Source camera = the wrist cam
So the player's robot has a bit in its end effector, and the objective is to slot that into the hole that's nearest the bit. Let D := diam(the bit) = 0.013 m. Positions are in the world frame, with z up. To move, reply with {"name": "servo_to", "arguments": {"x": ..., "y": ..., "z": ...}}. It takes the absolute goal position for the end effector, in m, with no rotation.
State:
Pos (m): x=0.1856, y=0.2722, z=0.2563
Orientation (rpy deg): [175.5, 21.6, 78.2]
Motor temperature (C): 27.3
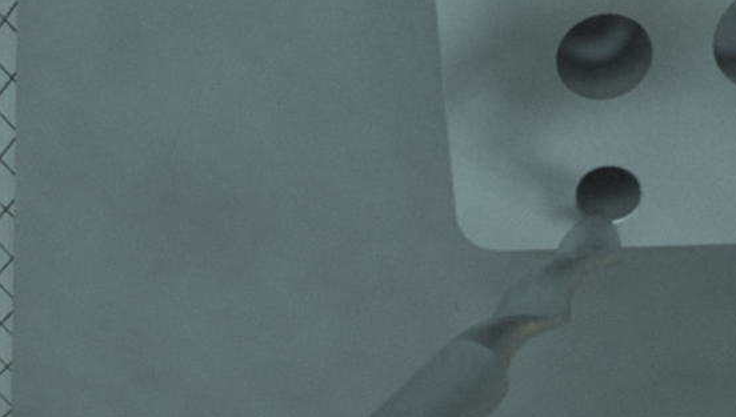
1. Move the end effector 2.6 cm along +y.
{"name": "servo_to", "arguments": {"x": 0.1856, "y": 0.2982, "z": 0.2563}}
